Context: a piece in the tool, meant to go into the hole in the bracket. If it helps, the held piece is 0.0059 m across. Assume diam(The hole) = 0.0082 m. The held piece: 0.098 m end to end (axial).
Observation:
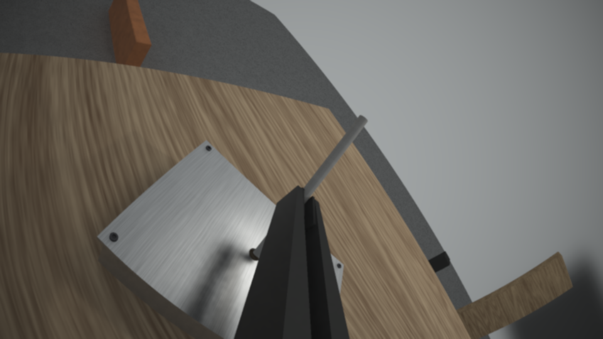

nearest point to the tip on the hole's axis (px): [258, 252]
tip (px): [257, 254]
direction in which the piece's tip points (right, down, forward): [-0.61, 0.79, -0.03]
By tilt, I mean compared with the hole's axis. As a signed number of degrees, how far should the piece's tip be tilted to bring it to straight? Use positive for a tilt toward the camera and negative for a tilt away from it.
-27°
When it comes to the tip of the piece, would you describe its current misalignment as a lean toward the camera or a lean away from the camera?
Toward
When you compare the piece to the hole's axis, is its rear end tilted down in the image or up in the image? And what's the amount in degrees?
up, 18°
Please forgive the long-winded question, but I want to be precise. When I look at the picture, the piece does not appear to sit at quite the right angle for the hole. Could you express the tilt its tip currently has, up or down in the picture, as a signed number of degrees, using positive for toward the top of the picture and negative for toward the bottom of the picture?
-18°
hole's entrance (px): [254, 254]
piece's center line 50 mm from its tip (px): [311, 185]
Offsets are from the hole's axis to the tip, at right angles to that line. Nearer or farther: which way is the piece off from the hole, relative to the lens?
Nearer
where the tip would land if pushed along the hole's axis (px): [253, 257]
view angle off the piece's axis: 72°
